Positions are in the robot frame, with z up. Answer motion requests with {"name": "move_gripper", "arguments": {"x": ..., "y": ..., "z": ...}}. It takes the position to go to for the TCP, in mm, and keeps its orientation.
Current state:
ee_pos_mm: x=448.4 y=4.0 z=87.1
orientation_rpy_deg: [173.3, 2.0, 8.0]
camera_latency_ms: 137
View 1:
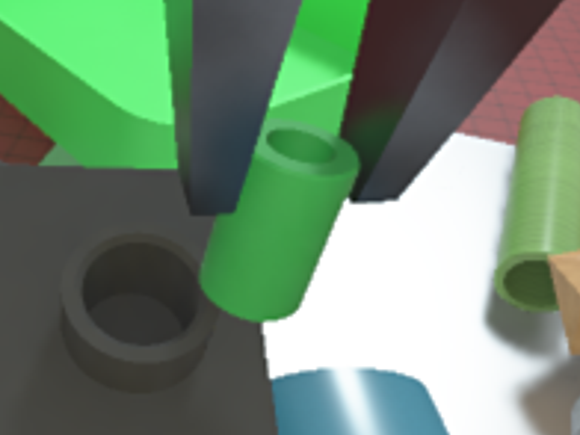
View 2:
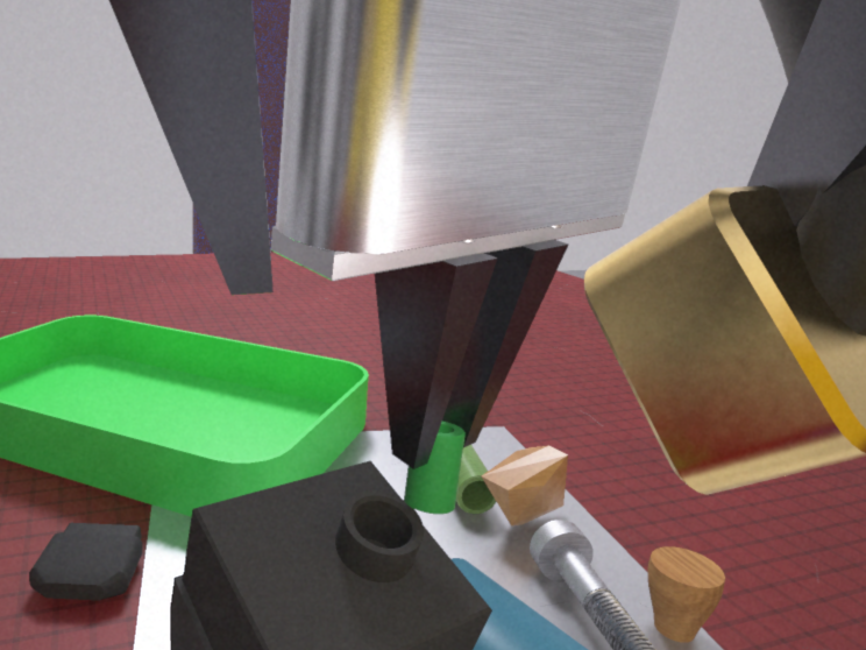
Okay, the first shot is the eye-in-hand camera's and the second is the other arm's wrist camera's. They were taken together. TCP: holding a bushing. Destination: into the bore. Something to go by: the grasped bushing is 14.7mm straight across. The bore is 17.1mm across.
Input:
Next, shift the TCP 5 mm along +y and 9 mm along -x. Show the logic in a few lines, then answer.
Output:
Now at x=448.4 y=4.0 z=87.1
Move by x=-9.0 y=5.0 z=0.0
x: 448.4 - 9.0 = 439.4
y: 4.0 + 5.0 = 9.0
z: 87.1 + 0.0 = 87.1
Answer: {"name": "move_gripper", "arguments": {"x": 439.4, "y": 9.0, "z": 87.1}}
